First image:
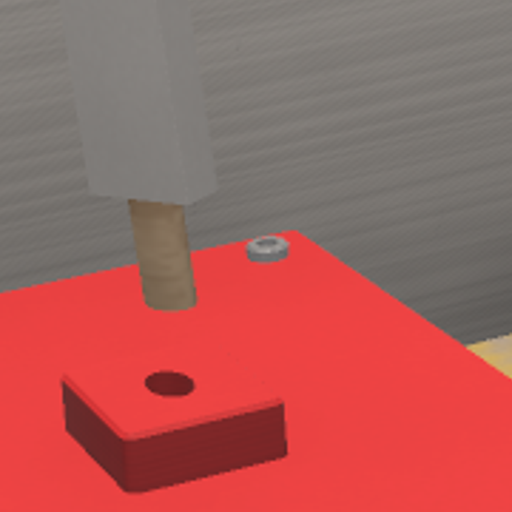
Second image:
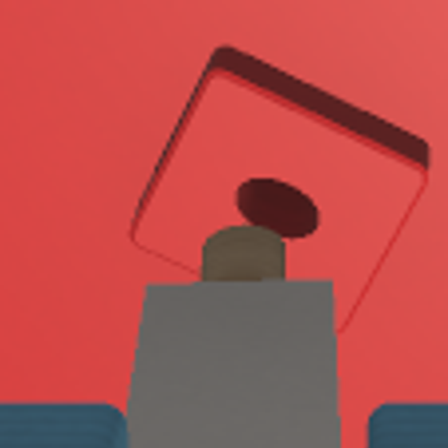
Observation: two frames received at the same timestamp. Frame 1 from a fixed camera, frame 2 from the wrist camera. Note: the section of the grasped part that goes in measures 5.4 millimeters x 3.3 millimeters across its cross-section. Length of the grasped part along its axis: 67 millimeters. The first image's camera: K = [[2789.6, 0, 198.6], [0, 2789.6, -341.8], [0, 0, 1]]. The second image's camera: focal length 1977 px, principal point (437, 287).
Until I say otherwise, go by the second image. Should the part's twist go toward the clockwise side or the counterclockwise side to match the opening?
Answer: clockwise

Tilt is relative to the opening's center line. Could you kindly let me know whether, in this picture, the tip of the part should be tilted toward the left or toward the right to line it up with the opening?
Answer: The tip should be tilted toward the right.

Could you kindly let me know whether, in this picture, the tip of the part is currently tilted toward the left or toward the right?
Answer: The tip is tilted toward the left.

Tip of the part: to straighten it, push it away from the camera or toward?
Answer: Toward

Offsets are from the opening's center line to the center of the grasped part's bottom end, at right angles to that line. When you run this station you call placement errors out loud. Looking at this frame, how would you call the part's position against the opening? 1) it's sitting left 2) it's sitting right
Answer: 1

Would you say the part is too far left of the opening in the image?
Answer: Yes
